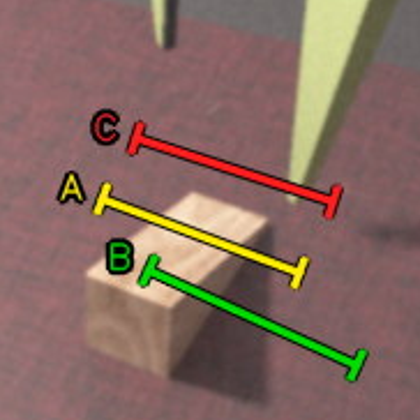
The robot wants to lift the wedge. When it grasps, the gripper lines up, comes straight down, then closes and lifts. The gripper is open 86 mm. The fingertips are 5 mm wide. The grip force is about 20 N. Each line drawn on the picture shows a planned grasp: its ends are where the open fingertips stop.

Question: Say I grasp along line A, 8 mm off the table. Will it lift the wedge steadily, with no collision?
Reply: Yes
